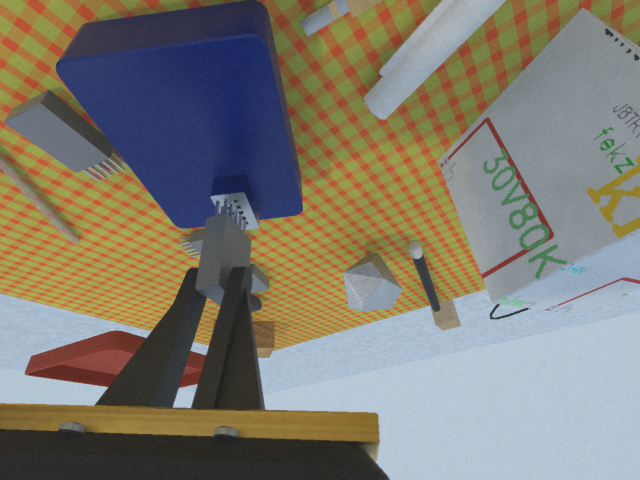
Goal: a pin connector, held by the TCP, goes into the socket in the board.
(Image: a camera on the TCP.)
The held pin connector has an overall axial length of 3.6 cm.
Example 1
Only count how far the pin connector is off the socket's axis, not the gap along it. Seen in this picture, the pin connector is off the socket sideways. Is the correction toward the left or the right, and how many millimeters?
Toward the right, 1.7 mm
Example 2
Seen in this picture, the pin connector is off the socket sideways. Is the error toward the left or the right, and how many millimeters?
Toward the left, 1.7 mm
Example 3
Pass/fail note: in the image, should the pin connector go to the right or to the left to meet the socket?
To the right
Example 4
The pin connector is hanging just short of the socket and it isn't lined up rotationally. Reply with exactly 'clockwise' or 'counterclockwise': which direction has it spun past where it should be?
counterclockwise
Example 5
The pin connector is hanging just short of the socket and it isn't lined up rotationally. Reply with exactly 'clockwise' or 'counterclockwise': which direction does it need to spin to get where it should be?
clockwise
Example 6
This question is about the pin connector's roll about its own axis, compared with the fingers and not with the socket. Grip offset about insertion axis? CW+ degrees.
-11.2°
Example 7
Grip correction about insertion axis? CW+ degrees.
+11.2°
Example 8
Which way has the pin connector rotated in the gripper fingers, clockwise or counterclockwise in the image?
Counterclockwise
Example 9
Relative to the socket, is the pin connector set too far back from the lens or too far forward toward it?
Too far forward toward the lens, 4.6 mm.
